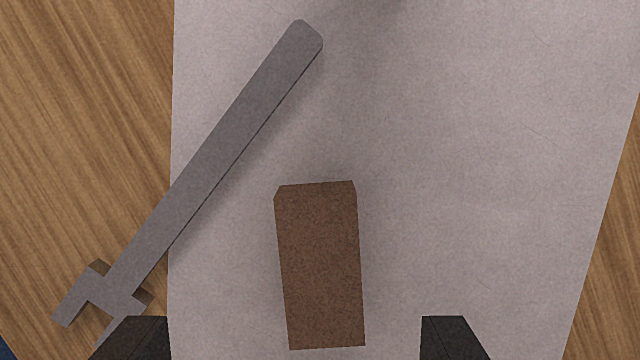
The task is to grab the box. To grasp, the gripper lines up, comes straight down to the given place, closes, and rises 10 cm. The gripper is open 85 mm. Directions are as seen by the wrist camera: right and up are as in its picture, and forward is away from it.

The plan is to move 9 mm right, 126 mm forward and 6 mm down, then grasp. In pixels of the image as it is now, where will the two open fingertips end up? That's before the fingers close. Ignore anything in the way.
(258, 271) and (383, 270)

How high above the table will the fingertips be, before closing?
33 mm

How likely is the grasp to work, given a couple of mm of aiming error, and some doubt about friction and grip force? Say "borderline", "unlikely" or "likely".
likely

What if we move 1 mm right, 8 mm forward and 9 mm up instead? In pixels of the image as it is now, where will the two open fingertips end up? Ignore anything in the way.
(182, 309) and (416, 309)

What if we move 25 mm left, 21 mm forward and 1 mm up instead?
(128, 317) and (342, 317)

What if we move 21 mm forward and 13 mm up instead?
(191, 288) and (405, 288)

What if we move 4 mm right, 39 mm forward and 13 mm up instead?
(215, 276) and (406, 276)
